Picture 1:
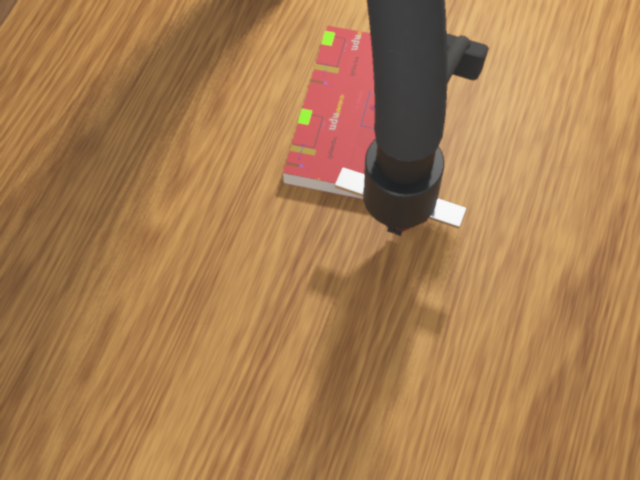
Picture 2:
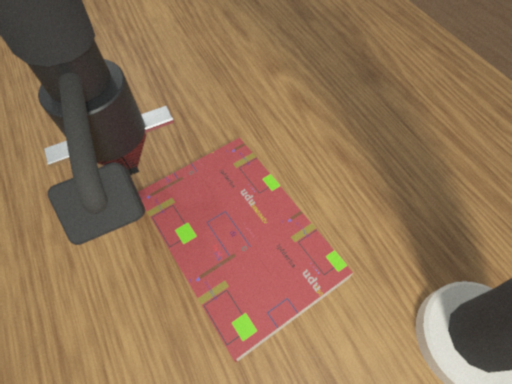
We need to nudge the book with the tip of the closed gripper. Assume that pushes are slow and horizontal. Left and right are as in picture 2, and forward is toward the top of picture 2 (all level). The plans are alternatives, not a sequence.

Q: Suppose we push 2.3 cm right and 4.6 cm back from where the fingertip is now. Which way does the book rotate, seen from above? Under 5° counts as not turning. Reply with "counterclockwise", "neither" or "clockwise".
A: counterclockwise

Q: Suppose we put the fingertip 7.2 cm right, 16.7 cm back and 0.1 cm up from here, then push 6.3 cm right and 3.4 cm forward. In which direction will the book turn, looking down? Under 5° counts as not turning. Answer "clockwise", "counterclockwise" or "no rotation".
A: counterclockwise

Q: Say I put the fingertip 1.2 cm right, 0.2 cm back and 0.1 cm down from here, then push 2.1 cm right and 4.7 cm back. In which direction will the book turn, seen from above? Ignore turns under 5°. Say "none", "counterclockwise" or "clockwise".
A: counterclockwise

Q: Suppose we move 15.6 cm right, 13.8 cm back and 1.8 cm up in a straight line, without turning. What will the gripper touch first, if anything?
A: The book

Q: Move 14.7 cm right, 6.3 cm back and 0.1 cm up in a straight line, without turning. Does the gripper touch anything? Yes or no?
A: Yes

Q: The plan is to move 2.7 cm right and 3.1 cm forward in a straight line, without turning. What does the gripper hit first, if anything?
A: Nothing

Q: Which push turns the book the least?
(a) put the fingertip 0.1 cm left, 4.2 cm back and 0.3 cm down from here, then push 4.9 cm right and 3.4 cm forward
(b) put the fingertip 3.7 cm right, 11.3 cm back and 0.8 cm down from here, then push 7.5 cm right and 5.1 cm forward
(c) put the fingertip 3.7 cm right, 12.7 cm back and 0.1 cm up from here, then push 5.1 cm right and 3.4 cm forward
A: (c)

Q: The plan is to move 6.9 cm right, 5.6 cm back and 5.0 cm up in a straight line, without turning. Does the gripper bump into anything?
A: No

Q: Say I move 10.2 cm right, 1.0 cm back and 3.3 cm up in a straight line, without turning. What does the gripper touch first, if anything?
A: Nothing
